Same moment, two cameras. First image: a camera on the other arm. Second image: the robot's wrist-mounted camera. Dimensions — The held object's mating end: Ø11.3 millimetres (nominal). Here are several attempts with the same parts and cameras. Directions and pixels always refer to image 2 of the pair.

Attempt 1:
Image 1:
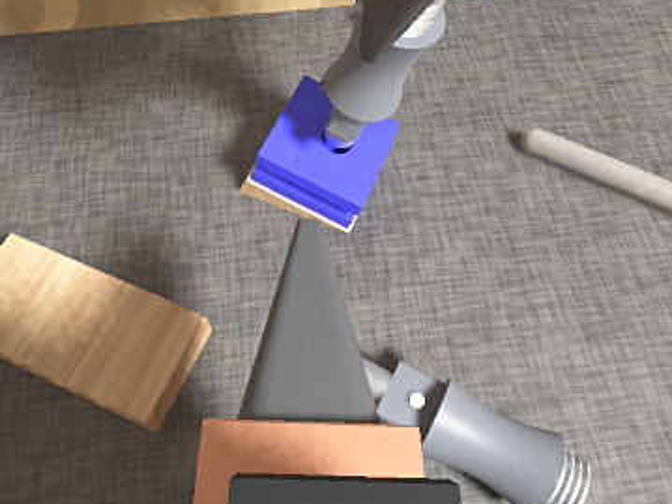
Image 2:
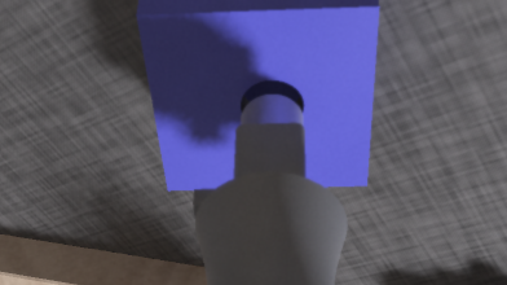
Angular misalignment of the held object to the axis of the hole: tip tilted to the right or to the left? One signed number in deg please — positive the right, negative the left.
0
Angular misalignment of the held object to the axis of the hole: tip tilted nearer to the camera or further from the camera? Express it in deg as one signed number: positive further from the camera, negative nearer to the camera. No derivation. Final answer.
0

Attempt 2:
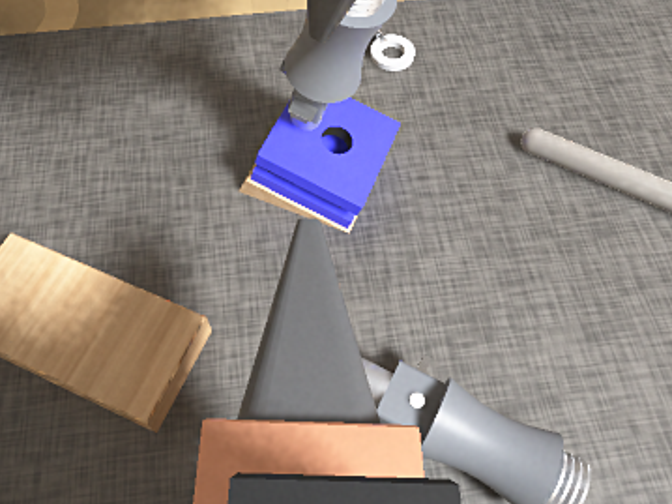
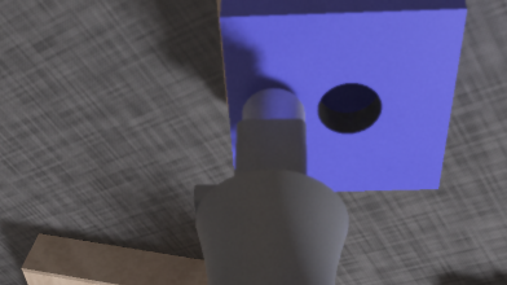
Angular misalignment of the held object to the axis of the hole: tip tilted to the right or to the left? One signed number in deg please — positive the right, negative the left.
0
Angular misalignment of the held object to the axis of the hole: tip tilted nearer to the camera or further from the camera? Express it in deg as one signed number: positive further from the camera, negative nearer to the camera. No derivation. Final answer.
-1

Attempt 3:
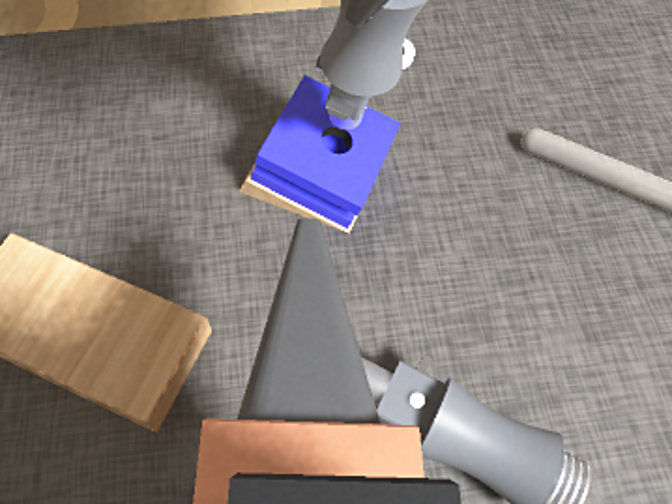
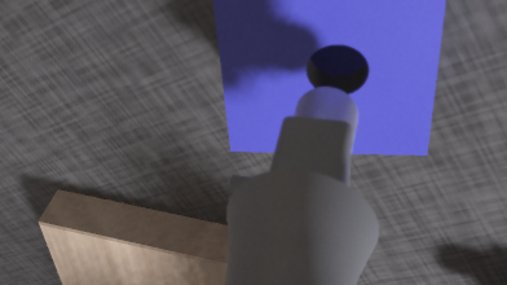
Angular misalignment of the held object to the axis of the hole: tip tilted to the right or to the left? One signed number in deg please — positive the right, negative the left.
6
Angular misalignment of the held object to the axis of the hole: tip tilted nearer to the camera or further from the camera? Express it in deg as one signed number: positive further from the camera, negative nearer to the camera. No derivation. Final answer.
-1
